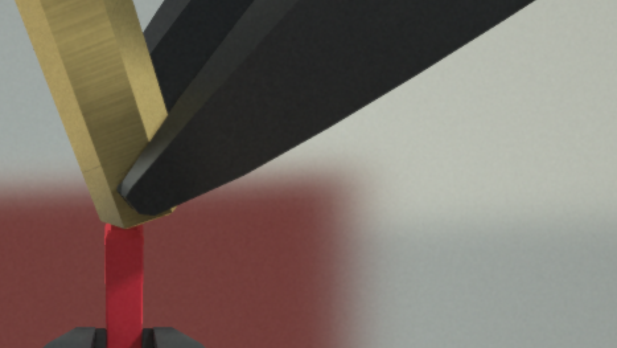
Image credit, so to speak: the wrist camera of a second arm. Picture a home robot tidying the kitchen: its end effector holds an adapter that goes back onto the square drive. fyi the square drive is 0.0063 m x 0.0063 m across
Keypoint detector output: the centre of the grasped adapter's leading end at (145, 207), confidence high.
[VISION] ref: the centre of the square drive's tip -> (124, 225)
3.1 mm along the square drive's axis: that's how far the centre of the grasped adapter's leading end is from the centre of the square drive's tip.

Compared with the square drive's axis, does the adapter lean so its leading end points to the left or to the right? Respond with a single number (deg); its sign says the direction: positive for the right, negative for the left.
19

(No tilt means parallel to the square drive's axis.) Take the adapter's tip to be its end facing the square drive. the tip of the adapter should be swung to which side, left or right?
left

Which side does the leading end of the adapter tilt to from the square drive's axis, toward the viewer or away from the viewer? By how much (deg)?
Away, 1 degree

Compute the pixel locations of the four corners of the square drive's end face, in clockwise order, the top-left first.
(108, 219), (139, 219), (140, 231), (107, 231)

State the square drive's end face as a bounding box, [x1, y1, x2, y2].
[107, 219, 140, 231]

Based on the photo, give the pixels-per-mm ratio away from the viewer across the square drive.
2.3

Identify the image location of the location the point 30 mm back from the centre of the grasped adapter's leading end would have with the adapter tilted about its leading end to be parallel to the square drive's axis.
(149, 1)

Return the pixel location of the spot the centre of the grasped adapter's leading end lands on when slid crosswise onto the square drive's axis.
(124, 207)
